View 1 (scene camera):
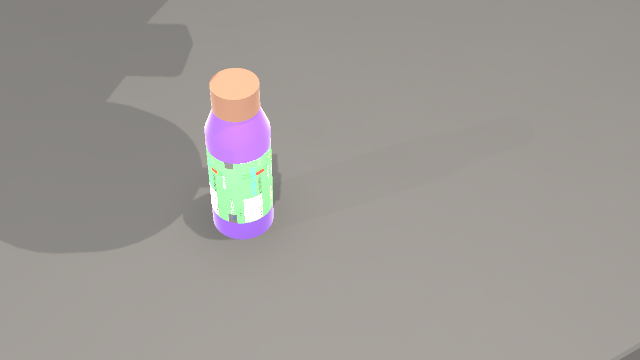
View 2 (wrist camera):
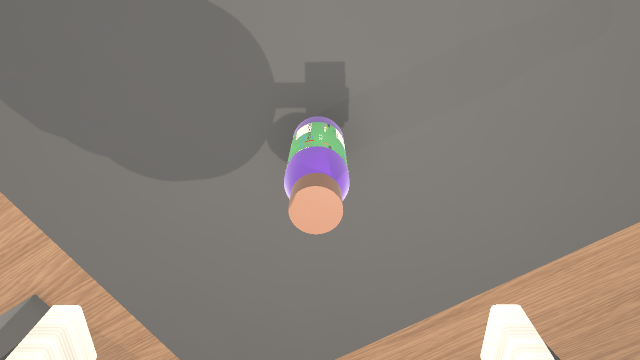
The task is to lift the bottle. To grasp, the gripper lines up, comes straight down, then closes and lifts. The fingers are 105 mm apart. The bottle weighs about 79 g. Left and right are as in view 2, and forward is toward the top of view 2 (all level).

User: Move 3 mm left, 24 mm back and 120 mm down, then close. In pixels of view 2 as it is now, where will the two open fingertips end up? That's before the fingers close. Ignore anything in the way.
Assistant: (208, 202) and (393, 202)

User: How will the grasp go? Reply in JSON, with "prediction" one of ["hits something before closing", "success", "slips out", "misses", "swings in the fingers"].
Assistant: {"prediction": "success"}

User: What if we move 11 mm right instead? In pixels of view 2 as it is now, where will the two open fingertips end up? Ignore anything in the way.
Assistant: (132, 331) and (527, 331)

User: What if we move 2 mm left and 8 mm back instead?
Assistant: (90, 353) and (472, 354)

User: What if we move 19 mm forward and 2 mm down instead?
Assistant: (76, 268) and (495, 267)

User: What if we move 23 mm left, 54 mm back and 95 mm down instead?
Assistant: (166, 273) and (360, 272)

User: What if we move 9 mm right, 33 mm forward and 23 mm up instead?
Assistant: (28, 290) and (612, 290)

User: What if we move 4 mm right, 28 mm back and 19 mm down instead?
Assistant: (152, 349) and (461, 349)

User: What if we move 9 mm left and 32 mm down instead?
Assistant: (114, 259) and (423, 259)
